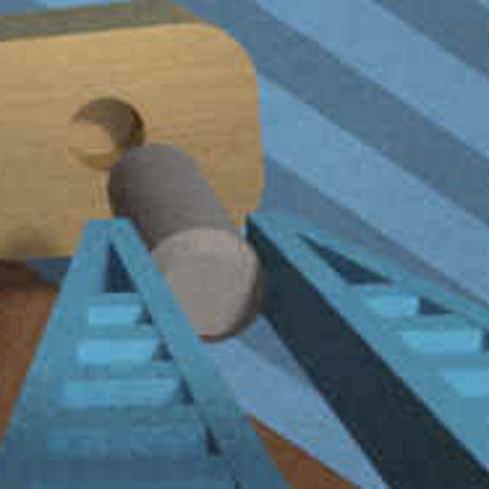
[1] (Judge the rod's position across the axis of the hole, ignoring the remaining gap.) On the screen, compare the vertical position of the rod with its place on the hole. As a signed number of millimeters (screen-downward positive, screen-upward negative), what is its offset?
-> -4 mm
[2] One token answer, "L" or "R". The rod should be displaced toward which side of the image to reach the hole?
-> R
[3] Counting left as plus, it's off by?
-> 1 mm
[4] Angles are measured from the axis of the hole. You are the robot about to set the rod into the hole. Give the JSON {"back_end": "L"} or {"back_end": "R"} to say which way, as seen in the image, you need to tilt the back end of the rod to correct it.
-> {"back_end": "R"}
